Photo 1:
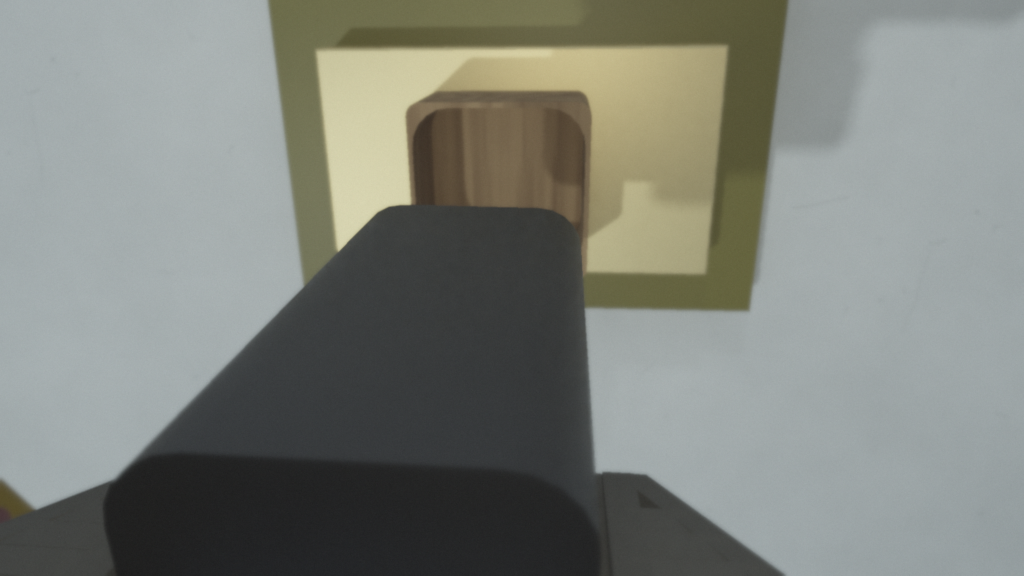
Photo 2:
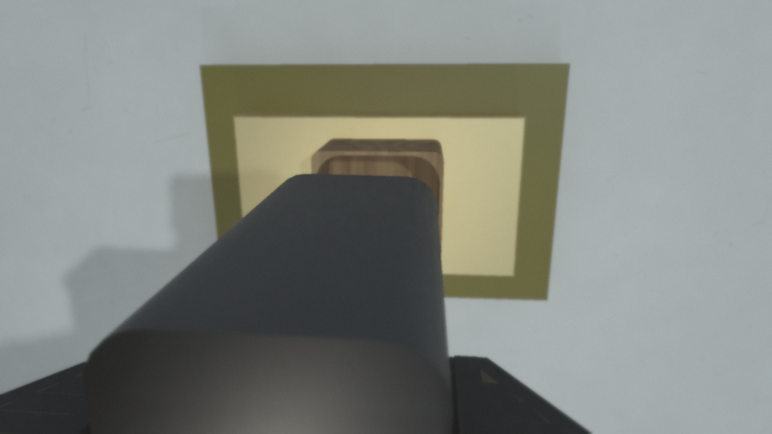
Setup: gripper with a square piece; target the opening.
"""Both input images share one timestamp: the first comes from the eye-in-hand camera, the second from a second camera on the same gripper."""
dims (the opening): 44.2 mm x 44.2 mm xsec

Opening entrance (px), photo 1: [498, 194]
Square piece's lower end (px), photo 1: [471, 309]
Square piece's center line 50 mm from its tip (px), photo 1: [417, 474]
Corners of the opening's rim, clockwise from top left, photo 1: [409, 107], [586, 107], [581, 276], [419, 273]
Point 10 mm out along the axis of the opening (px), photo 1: [495, 204]
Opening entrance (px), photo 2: [377, 215]
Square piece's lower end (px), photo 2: [356, 252]
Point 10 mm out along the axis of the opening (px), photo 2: [374, 224]
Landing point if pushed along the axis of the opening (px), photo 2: [376, 194]
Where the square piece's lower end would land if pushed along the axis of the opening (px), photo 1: [499, 224]
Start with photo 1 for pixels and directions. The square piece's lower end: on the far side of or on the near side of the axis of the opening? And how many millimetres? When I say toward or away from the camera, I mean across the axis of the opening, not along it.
Far side, 7 mm
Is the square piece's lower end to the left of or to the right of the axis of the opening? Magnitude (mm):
Right, 3 mm
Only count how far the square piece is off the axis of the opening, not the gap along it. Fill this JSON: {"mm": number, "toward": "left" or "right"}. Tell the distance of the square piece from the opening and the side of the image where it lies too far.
{"mm": 3, "toward": "right"}
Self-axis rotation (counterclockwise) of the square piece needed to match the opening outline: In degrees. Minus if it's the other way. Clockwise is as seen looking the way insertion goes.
1
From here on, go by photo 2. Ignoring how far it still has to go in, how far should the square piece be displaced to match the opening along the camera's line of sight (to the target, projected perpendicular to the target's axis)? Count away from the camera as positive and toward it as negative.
+8 mm
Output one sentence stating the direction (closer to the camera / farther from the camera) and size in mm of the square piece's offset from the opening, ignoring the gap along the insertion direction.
The square piece is 8 mm closer to the camera.
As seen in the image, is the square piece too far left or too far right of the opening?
Too far left
